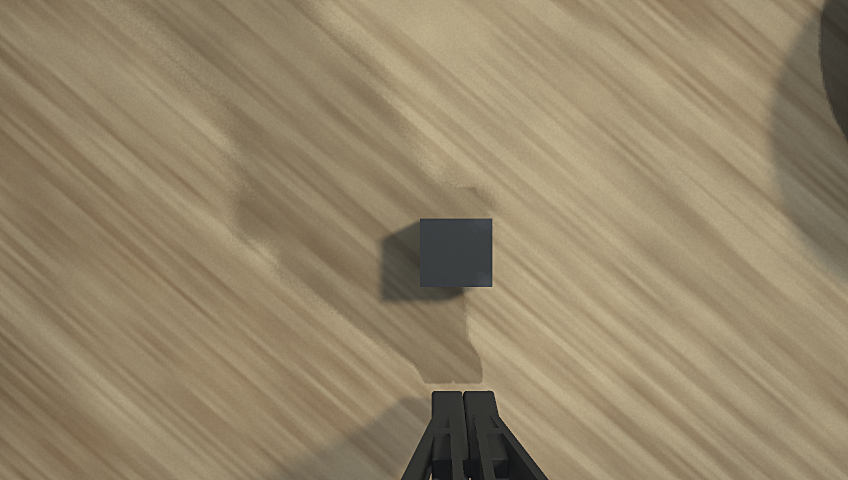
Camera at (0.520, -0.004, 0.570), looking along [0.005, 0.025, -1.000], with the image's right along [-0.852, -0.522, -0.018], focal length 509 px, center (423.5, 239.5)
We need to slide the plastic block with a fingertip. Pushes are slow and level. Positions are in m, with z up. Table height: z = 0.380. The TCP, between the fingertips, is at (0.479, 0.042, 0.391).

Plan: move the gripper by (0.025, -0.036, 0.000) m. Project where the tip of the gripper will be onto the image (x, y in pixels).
(457, 276)

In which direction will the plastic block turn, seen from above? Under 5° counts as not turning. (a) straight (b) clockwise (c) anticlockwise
a

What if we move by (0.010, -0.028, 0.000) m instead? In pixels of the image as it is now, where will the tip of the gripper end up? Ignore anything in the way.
(479, 319)

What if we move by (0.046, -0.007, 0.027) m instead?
(348, 330)
